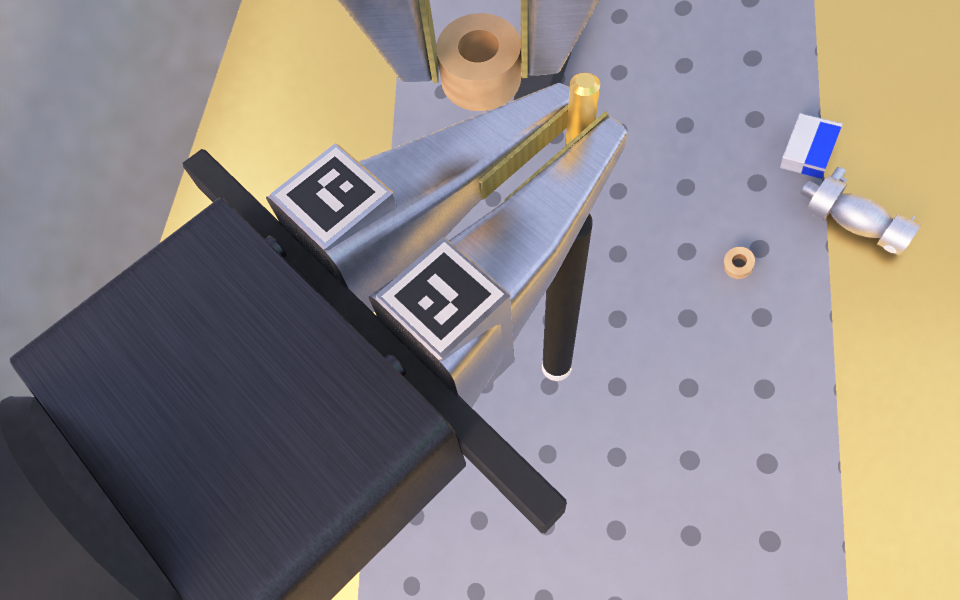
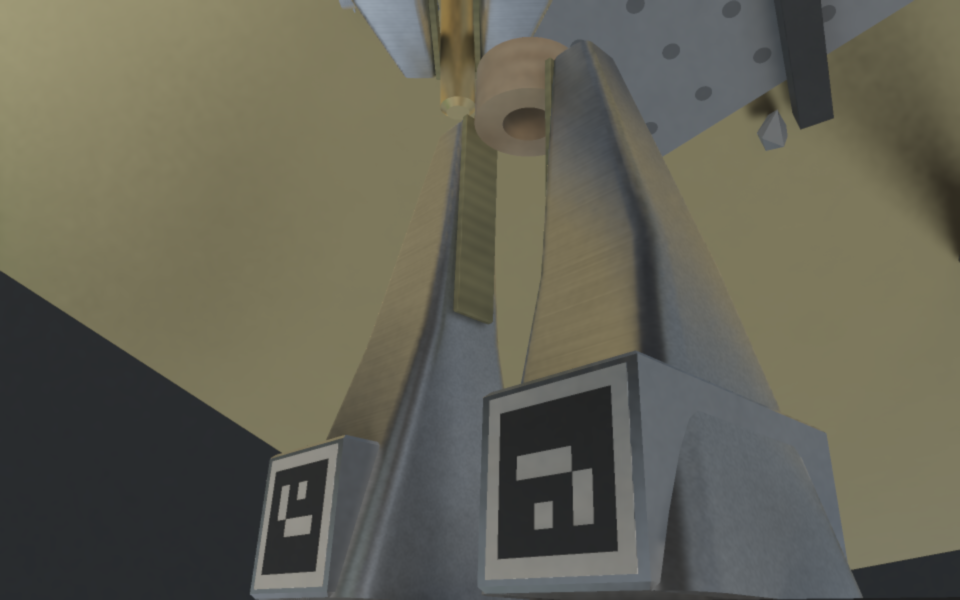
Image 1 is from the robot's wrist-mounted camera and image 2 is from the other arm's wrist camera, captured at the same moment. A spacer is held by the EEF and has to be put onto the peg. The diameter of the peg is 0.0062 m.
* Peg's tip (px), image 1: x=585, y=80
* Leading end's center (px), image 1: x=481, y=79
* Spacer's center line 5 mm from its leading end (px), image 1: x=479, y=61
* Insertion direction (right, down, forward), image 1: [0.06, 0.44, 0.90]
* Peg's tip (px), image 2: x=458, y=112
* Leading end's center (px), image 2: x=529, y=73
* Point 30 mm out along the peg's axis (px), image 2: x=459, y=271
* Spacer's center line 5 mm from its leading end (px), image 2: x=528, y=101
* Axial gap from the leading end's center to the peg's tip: 7 mm
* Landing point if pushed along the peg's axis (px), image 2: x=527, y=37
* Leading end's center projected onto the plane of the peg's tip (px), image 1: x=483, y=102
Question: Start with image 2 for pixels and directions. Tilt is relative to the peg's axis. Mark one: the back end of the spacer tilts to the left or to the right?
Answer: left
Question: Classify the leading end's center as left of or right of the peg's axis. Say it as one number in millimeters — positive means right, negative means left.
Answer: 11
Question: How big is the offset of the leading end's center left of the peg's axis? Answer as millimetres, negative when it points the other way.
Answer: -11
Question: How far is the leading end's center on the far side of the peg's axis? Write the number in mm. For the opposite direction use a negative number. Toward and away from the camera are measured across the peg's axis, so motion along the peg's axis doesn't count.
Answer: -18
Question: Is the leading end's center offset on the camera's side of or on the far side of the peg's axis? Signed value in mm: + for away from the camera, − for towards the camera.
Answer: -18
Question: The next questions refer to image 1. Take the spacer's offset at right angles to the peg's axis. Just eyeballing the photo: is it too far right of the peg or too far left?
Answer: It's too far left.
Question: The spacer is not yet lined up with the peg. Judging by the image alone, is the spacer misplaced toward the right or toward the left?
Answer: Toward the left
